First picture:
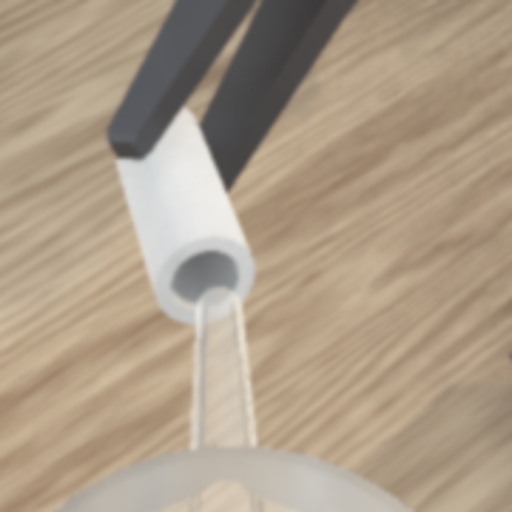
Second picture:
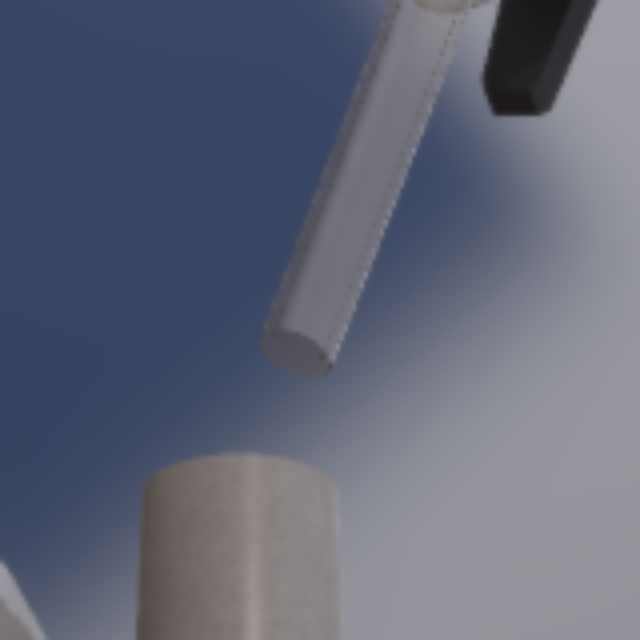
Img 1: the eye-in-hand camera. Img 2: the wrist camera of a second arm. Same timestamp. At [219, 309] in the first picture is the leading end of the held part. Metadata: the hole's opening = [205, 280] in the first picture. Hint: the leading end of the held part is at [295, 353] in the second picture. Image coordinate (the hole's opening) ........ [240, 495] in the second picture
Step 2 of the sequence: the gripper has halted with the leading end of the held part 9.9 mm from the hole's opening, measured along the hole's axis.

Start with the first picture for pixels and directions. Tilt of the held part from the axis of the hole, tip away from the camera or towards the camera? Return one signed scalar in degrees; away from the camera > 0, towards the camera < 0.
20

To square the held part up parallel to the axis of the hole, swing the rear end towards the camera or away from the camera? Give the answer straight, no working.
Away

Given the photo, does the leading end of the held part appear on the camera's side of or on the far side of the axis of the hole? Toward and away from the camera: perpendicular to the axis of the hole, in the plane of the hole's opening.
Camera's side

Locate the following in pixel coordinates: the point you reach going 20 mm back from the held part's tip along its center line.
[222, 396]

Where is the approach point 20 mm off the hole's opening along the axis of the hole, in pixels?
[246, 397]

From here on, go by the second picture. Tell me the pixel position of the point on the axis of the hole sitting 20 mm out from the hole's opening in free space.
[240, 235]

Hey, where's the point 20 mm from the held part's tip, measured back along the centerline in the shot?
[374, 148]

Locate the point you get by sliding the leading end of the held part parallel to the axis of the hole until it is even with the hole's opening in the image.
[298, 490]

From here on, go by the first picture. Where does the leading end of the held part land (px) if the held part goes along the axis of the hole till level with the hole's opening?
[200, 255]

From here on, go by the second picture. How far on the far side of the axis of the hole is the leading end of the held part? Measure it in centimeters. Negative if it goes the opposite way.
-0.08

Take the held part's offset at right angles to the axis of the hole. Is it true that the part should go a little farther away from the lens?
Yes
